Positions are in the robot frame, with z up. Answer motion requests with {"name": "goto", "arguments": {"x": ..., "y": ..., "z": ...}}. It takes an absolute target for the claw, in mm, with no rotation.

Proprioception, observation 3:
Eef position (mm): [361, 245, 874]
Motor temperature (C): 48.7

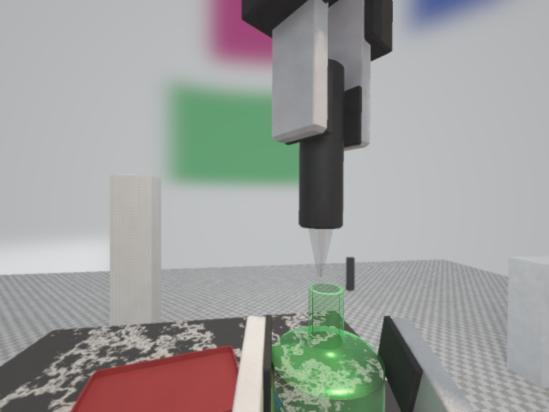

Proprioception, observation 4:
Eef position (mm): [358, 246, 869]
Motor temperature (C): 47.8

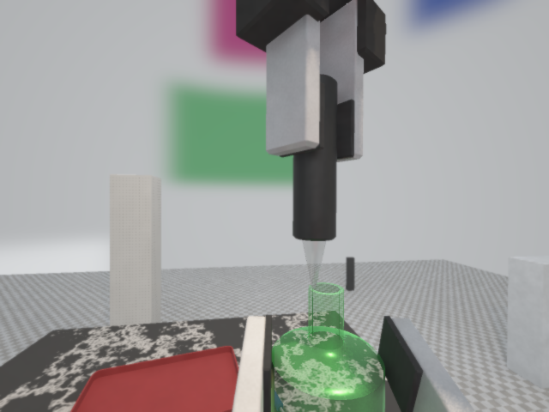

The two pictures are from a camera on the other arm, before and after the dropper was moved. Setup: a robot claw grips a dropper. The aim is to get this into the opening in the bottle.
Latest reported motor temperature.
47.8 C

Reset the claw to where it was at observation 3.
{"name": "goto", "arguments": {"x": 361, "y": 245, "z": 874}}

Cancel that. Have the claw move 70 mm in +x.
{"name": "goto", "arguments": {"x": 428, "y": 246, "z": 869}}
